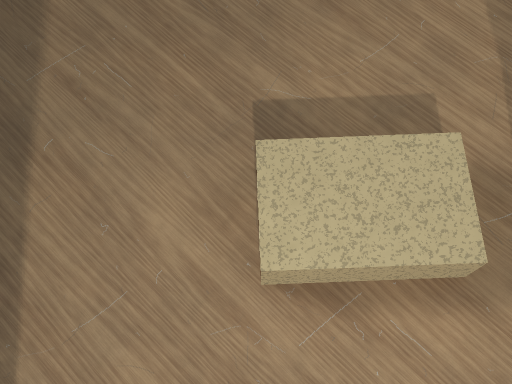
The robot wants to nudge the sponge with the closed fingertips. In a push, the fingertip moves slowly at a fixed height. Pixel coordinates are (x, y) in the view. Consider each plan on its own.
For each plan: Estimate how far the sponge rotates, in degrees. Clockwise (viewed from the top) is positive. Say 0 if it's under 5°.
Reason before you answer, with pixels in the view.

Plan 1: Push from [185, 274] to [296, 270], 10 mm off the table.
Center of mass: [360, 208]
Looking along the push, its line passes 29 mm right of the center of mass.
Pushing on the right turns it counterclockwise.
Answer: -9

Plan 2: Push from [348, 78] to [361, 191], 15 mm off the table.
Center of mass: [360, 208]
Looking along the push, its line passes 2 mm left of the center of mass.
That leaves almost no lever to turn it.
Answer: 0

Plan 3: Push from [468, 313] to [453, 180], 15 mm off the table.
Center of mass: [360, 208]
Looking along the push, its line passes 49 mm right of the center of mass.
Pushing on the right turns it counterclockwise.
Answer: -36

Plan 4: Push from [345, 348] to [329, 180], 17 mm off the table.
Center of mass: [360, 208]
Looking along the push, its line passes 15 mm left of the center of mass.
Pushing on the left turns it clockwise.
Answer: 32

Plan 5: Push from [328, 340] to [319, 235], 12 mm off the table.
Center of mass: [360, 208]
Looking along the push, its line passes 22 mm left of the center of mass.
Pushing on the left turns it clockwise.
Answer: 16

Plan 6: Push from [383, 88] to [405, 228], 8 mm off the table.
Center of mass: [360, 208]
Looking along the push, its line passes 23 mm left of the center of mass.
Pushing on the left turns it clockwise.
Answer: 33
